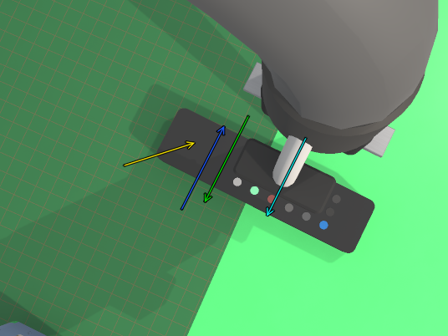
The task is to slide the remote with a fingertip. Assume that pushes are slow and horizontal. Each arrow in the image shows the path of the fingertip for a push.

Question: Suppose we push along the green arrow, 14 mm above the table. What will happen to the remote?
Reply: It slides, and turns counterclockwise by about 40° (seen from above).
